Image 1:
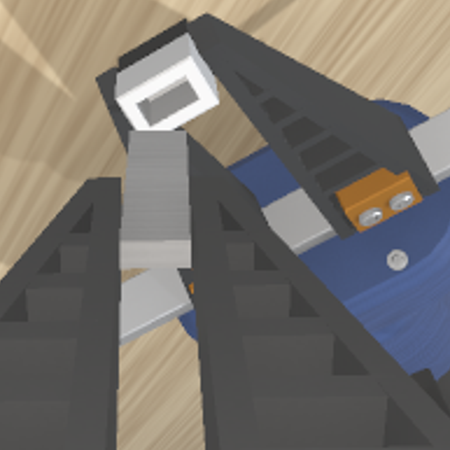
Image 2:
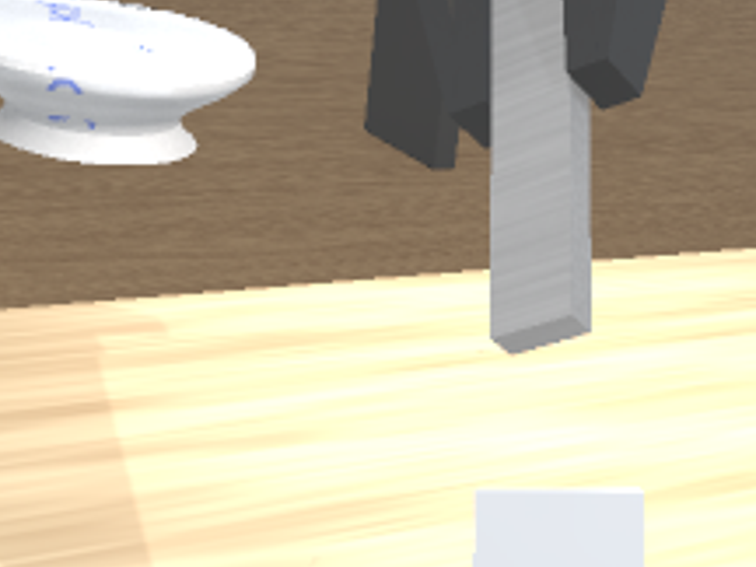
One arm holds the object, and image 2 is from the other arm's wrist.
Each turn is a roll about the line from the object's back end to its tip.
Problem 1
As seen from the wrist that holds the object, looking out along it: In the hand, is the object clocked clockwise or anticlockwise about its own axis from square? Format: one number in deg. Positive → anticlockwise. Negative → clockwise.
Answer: 0
